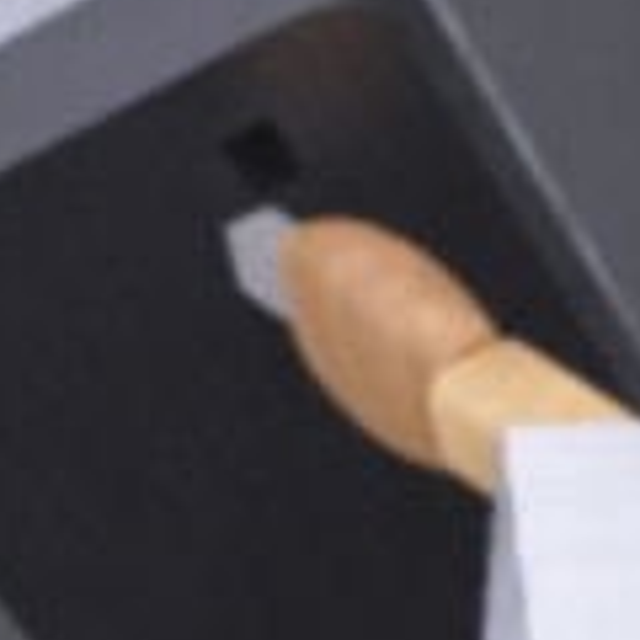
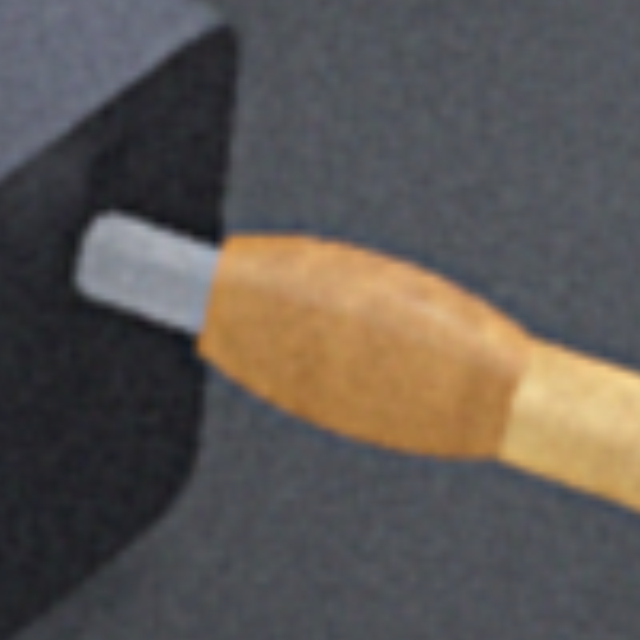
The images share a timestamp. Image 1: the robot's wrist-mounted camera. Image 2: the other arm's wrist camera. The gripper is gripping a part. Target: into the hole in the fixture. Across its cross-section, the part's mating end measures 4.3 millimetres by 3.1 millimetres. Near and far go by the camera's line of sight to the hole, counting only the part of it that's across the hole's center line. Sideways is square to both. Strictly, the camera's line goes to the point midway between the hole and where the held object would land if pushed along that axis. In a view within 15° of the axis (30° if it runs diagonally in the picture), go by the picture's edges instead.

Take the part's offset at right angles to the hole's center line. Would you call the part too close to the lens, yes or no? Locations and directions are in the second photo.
No

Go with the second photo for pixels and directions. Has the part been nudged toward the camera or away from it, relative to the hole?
Away from it
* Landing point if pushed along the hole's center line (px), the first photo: (247, 227)
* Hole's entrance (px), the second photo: (108, 168)
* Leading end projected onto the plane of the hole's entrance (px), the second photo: (68, 232)
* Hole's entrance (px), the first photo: (262, 158)
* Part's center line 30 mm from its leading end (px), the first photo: (493, 410)
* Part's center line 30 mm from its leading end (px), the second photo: (532, 405)
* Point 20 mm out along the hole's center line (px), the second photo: (329, 366)
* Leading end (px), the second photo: (87, 249)
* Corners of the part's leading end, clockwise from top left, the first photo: (226, 226), (260, 212), (272, 259), (238, 274)

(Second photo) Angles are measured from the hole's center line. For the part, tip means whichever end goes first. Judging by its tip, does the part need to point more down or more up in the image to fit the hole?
up

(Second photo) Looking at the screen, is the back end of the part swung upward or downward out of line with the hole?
upward

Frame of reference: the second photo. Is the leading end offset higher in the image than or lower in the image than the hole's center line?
Lower

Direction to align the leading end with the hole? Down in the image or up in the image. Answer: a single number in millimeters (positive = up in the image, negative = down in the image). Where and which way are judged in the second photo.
4.7

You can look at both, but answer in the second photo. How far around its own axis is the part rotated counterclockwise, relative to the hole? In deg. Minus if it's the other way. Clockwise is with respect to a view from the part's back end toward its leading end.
-18.4

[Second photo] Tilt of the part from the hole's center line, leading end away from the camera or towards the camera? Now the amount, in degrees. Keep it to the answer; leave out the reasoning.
Towards, 11.8°
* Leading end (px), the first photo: (249, 243)
